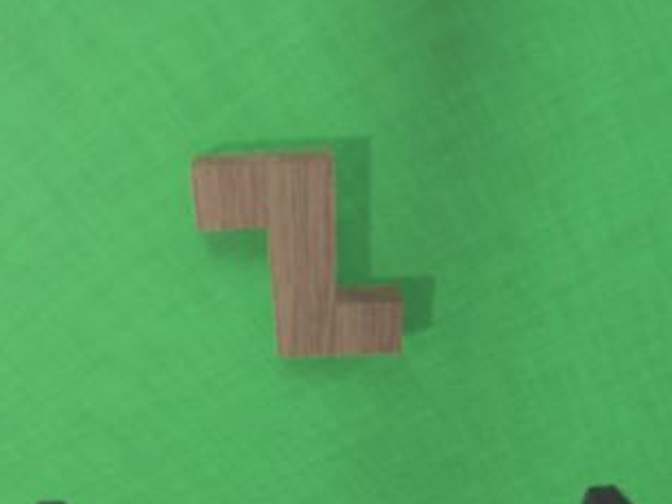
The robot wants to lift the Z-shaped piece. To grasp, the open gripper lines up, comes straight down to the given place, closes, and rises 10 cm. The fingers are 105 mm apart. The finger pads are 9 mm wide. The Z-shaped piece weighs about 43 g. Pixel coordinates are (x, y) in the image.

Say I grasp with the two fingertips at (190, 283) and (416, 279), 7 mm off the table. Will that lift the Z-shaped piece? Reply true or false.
true
